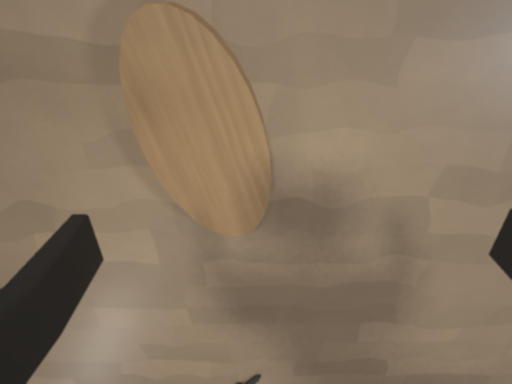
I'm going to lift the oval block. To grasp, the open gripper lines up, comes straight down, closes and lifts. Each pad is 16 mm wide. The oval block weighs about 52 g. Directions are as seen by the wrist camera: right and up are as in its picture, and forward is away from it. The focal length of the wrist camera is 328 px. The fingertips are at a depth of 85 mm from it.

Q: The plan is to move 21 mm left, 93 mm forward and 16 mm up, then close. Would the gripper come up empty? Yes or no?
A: No

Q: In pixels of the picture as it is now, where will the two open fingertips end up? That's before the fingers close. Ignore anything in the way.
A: (139, 185) and (332, 182)

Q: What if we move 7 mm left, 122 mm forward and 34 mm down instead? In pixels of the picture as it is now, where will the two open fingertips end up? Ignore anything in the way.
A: (179, 265) and (344, 262)

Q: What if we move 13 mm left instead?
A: (47, 238) and (449, 232)
